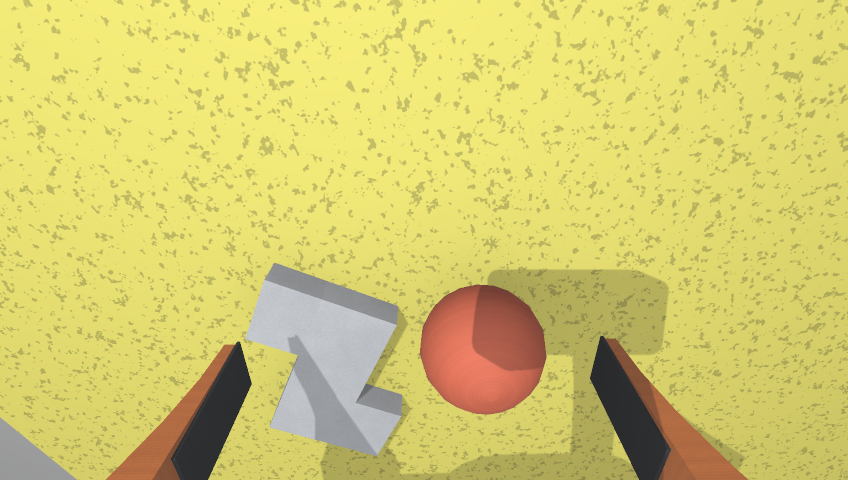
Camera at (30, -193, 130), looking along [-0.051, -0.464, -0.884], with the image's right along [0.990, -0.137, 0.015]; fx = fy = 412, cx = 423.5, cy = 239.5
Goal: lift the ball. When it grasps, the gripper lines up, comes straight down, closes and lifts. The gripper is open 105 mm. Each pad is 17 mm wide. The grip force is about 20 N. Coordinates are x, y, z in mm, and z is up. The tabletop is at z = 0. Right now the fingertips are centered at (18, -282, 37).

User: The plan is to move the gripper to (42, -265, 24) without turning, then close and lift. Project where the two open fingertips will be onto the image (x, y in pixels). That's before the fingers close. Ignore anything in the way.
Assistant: (319, 282) and (660, 277)

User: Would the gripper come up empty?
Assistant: Yes

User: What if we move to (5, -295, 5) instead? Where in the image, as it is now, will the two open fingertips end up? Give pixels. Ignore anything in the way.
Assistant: (255, 330) and (528, 325)

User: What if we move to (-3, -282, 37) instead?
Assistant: (179, 370) and (525, 365)
